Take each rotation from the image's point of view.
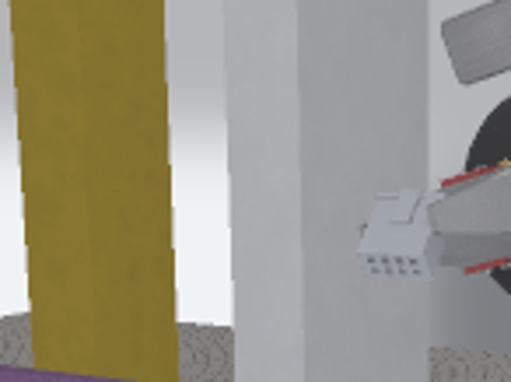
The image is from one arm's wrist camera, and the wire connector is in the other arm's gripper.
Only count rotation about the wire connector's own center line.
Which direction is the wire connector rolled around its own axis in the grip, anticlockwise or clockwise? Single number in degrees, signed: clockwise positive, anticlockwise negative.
20

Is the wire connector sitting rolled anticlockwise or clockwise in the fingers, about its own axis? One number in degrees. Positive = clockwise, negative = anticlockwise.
20
